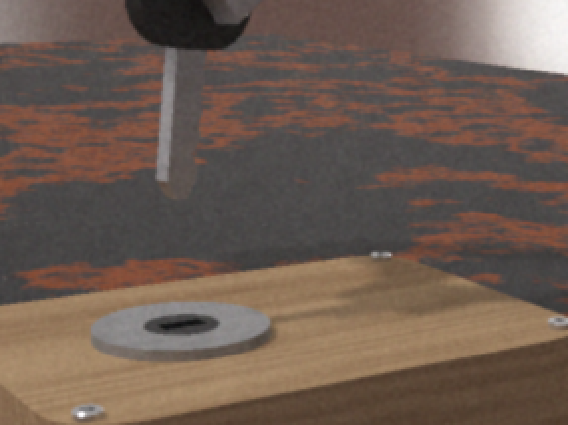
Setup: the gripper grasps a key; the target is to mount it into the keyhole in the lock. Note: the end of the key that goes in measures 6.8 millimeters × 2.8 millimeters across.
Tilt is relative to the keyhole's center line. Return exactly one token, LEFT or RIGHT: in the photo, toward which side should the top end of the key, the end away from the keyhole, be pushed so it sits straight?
LEFT
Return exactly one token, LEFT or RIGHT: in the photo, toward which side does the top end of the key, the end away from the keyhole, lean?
RIGHT
